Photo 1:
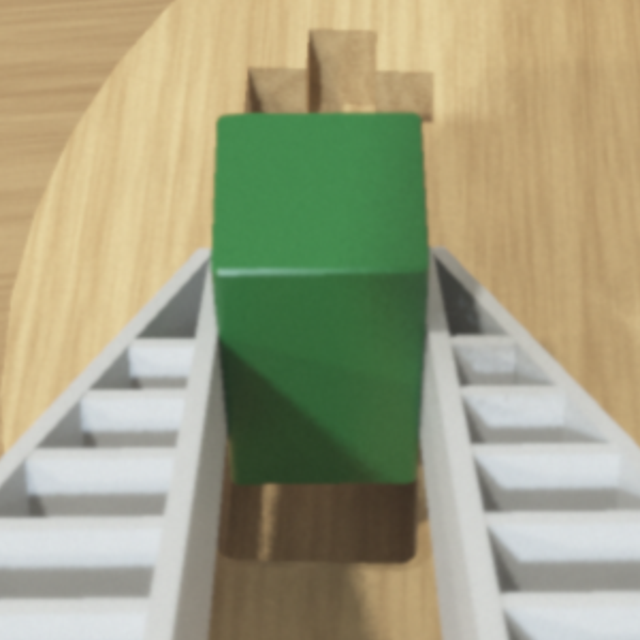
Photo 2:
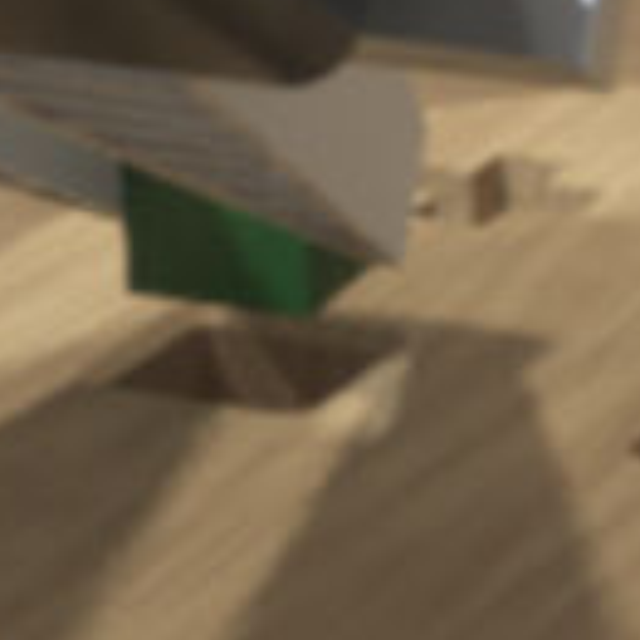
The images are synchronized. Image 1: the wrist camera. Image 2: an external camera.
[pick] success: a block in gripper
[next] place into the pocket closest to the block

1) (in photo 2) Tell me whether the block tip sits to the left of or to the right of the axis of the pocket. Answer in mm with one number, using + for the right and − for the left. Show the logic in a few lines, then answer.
Tip at (259, 274), pocket at (244, 355)
Gap along the axis ≈ 6.8 mm
Pushed straight in, it lands at (261, 347)
Its miss has a component of 16.4 px to the right
Scale that way ≈ 11.37 px/mm
Offset = 16.4 / 11.37 = 1.4 mm
Answer: 1.4

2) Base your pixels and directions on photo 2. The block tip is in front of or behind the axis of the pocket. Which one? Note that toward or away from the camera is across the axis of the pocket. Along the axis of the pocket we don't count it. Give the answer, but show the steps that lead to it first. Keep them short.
Photo 2: tip at (259, 274), pocket at (244, 355)
Photo 1: tip at (323, 407), pocket at (320, 466)
Let g be the gap along the axis, d the offset away from photo 2's camera, and s the offset to the right in photo 2
s ≈ 1.4 mm
In photo 2 it looks 7.1 mm out along the axis: 0.94 g + 0.35 d = 7.1
In photo 1 it looks 5.8 mm out along the axis: 0.54 g + 0.76 d + 0.35 s = 5.8
Solving: g = 6.7 mm, d = 2.2 mm
Answer: behind

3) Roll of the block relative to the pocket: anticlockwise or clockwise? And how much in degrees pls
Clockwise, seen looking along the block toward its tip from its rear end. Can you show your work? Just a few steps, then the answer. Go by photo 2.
Across its tip, its midline runs from (167, 262) to (353, 286)
Matched to the pocket, that would run from (169, 260) to (351, 288)
So it's rolled about 3° anticlockwise
Answer: anticlockwise, 3 degrees
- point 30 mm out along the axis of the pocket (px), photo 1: (318, 279)
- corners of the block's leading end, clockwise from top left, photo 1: (235, 335), (411, 333), (418, 484), (230, 486)
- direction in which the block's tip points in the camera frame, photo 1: [-0.01, 0.62, 0.79]
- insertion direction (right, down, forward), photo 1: [-0.01, 0.63, 0.78]
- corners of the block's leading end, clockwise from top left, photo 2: (121, 295), (210, 231), (392, 254), (311, 320)
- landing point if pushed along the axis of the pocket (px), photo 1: (324, 446)
